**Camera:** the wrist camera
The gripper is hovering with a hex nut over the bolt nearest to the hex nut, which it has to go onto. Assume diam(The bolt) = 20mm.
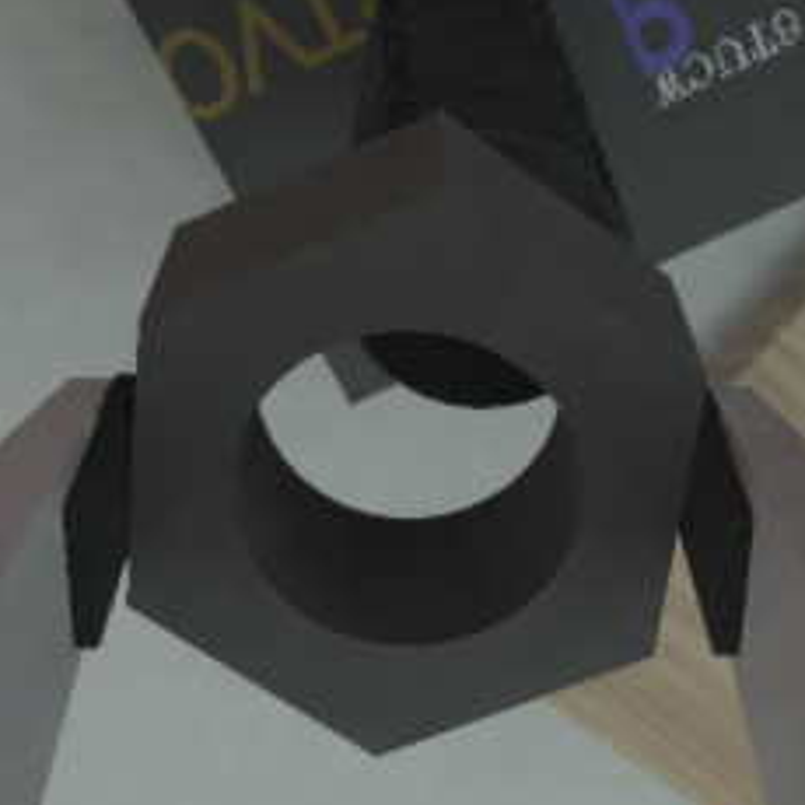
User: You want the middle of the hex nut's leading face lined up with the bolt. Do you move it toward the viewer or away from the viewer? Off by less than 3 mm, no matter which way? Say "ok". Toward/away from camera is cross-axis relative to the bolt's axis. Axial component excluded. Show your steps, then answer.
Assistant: Leading end at (408, 381), bolt at (485, 277)
Gap along the axis ≈ 0.7 mm
Pushed straight on, it lands at (408, 377)
Its miss has a component of 97.4 px away from the viewer
Scale that way ≈ 14.17 px/mm
Offset = 97.4 / 14.17 = 6.9 mm
Answer: toward

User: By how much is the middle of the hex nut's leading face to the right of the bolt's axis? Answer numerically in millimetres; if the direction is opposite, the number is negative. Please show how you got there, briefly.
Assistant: Leading end at (408, 381), bolt at (485, 277)
Gap along the axis ≈ 0.7 mm
Pushed straight on, it lands at (408, 377)
Its miss has a component of 80.0 px to the left
Scale that way ≈ 15.1 px/mm
Offset = 80.0 / 15.1 = 5.3 mm
Answer: -5.3
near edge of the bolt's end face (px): (482, 141)
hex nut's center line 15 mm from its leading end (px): (407, 480)
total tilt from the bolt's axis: 0 degrees
